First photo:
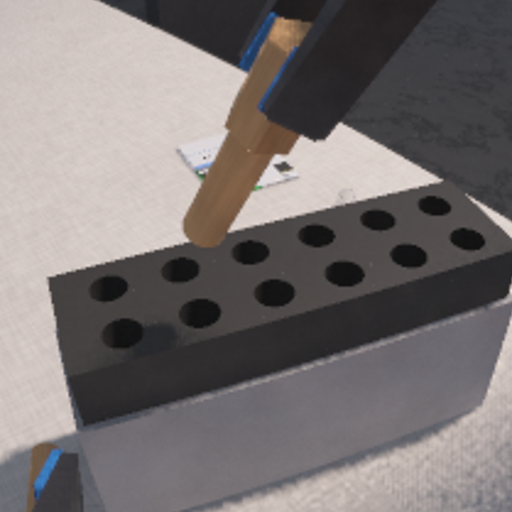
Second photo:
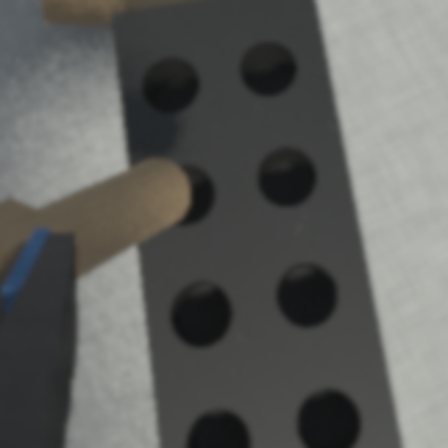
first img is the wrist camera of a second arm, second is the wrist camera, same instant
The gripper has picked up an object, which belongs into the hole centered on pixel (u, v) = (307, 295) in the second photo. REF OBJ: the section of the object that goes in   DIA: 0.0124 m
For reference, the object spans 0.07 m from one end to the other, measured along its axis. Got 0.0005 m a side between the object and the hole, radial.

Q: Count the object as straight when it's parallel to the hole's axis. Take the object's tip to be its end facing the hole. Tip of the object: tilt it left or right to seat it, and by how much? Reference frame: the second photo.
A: Left by 19.4°
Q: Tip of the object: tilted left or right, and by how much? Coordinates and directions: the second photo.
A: Right by 19.4°
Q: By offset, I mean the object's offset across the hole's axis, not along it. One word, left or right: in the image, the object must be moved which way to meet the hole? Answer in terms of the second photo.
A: right
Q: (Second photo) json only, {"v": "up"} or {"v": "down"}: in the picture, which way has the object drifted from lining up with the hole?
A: {"v": "up"}
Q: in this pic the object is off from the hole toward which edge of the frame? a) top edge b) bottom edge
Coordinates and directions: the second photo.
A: a
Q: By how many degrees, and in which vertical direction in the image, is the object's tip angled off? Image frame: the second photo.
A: 19.9° up
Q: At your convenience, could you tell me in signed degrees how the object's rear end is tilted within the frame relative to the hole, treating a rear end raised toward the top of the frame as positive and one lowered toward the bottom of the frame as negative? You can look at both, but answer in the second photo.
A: -19.9°
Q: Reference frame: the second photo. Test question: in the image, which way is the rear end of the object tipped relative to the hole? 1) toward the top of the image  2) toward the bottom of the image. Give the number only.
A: 2
